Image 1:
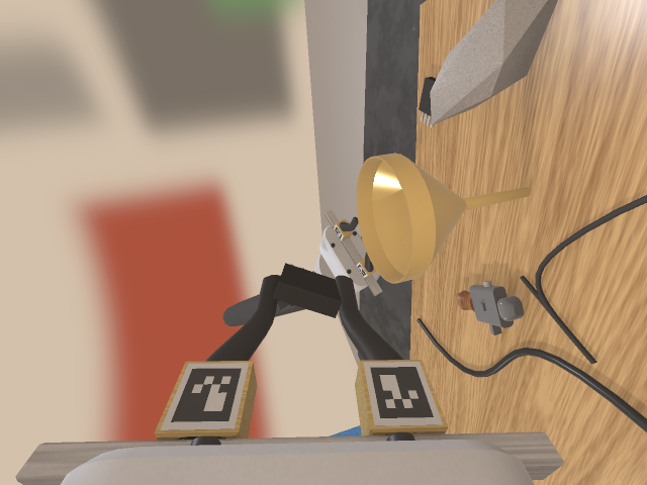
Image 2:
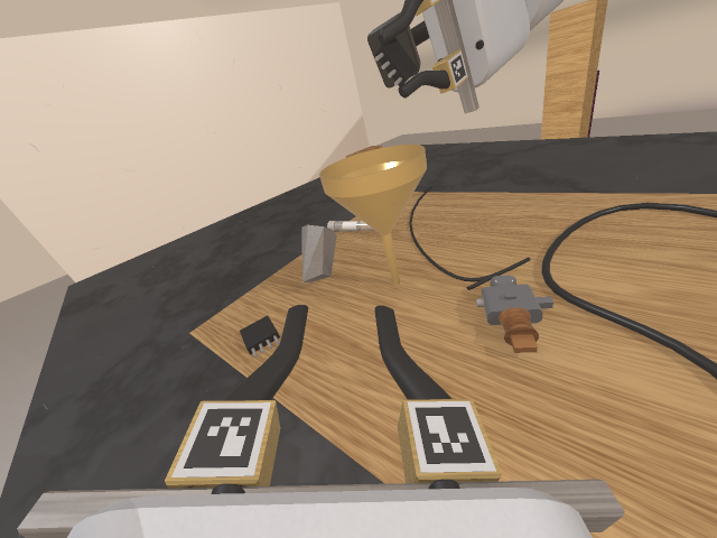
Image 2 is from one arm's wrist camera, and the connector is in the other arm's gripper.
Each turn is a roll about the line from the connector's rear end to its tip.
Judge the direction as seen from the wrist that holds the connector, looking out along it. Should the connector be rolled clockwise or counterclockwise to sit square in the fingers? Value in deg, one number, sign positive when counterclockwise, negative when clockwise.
18

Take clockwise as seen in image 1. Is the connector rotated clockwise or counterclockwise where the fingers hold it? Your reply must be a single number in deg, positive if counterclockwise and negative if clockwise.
-18

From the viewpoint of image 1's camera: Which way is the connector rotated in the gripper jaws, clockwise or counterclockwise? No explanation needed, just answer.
clockwise

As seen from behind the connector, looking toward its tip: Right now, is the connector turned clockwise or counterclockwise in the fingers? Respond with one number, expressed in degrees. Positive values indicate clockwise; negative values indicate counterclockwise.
18
